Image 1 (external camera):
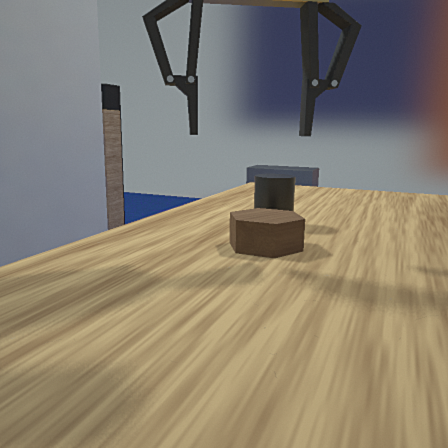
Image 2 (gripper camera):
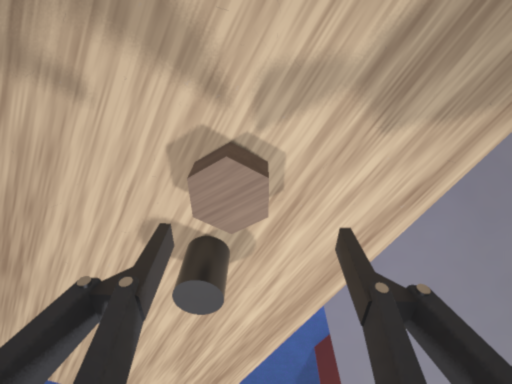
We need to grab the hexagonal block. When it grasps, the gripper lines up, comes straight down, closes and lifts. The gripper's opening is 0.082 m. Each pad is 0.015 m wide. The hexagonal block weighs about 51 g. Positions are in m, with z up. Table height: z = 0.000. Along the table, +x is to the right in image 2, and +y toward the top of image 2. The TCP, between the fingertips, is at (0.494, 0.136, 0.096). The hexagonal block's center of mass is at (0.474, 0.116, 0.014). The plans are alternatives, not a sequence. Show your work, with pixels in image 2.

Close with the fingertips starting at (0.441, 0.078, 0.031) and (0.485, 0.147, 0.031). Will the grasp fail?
Open fingertips: (190, 240) and (242, 161)
Their height above the table: 0.031 m
Way in: clear.
Between the pads: nothing. They close 0.003 m short of it.
Answer: Yes

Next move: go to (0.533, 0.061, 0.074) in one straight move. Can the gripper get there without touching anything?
Path of the gripper's tip: (254, 237) to (311, 300)
Height above the table: 0.096 m to 0.074 m
Nothing is in the way.
Answer: Yes.

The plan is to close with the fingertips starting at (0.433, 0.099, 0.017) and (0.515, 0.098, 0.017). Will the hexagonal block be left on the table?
Open fingertips: (180, 208) and (281, 210)
Their height above the table: 0.017 m
Way in: clear.
The fingers overlap it by 0.011 m from their tips.
Width at the pads: 0.058 m
Once gripped, the pads press on it head-on.
Weight: about 51 g
Center of mass: (230, 189), 0.018 m horizontally from the middle of where it's gripped
The pads can hold that.
Answer: No.

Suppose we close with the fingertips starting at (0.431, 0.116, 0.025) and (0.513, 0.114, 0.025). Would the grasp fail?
Open fingertips: (172, 195) and (280, 198)
Their height above the table: 0.025 m
Way in: clear.
The fingers overlap it by 0.004 m from their tips.
Width at the pads: 0.058 m
Once gripped, the pads press on it head-on.
Weight: about 51 g
Center of mass: (230, 189), 0.001 m horizontally from the middle of where it's gripped
The pads can hold that.
Answer: No

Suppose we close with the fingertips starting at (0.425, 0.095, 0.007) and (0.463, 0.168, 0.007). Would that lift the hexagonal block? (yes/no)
Open fingertips: (174, 205) and (213, 121)
Their height above the table: 0.007 m
Way in: clear.
The fingers overlap it by 0.022 m from their tips.
They meet a corner or a slope.
That's too steep for friction to hold.
Answer: no
